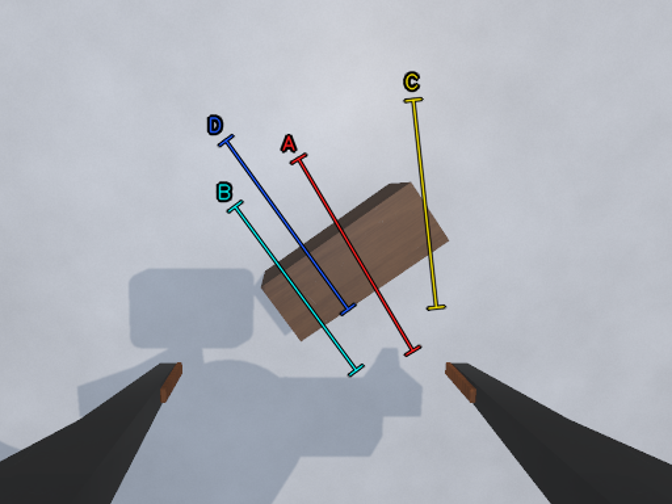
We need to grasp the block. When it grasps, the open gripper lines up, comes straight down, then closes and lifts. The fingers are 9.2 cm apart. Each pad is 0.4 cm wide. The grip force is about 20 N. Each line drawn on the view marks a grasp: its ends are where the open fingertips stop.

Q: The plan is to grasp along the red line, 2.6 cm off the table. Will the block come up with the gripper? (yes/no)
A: yes
